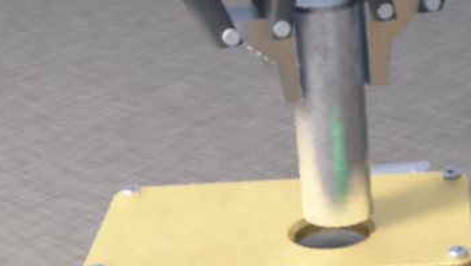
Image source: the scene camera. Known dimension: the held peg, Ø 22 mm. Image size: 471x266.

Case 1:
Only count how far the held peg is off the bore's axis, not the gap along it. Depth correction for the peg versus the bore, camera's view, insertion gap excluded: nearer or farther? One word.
nearer

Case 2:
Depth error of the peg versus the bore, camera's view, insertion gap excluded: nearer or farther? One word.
farther

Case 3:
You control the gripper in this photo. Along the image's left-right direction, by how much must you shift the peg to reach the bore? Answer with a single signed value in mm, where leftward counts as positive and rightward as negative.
+2.8 mm

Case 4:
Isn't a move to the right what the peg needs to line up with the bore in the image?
No
